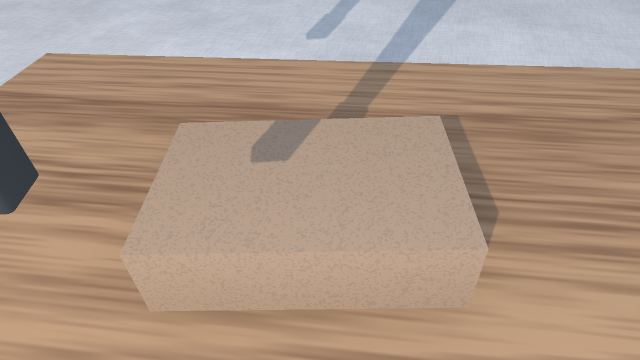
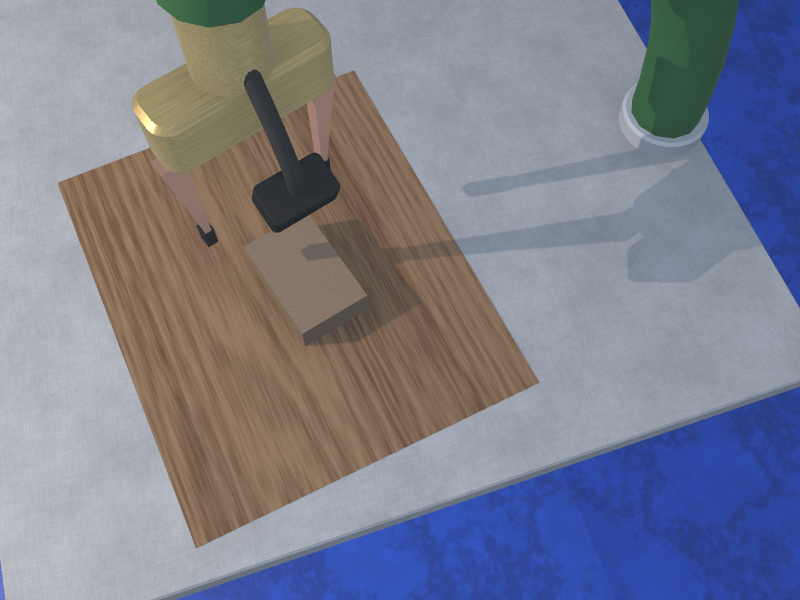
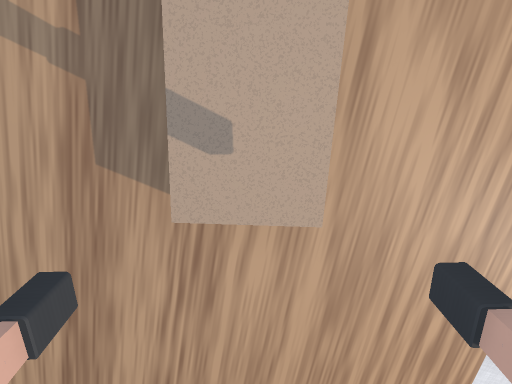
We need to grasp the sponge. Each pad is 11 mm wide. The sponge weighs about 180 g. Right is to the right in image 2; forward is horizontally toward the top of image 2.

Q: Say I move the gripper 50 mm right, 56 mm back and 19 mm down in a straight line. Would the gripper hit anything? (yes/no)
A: no
